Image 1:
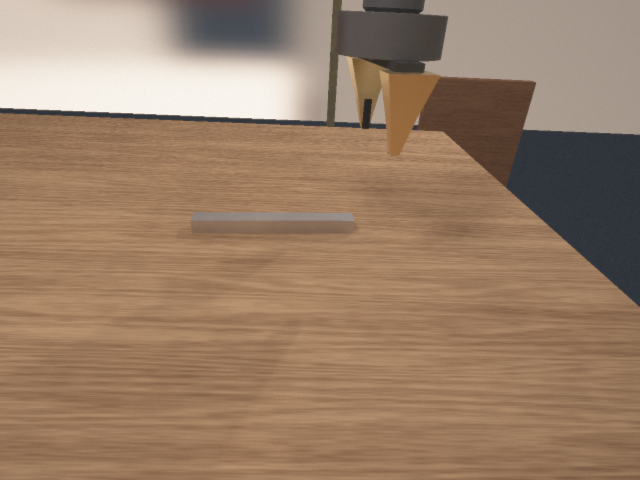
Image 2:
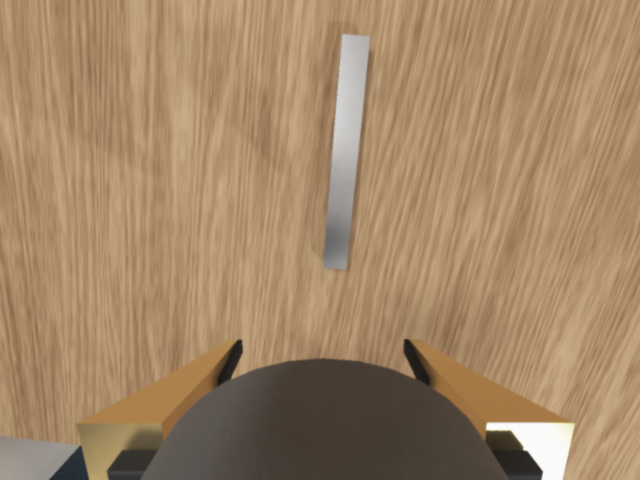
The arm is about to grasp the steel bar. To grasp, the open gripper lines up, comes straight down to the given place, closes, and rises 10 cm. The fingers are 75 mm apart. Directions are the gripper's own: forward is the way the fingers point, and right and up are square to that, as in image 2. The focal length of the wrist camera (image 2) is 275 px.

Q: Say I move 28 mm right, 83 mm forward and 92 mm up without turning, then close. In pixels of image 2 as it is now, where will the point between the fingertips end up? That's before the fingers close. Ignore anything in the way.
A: (361, 154)

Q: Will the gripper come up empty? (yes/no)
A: no
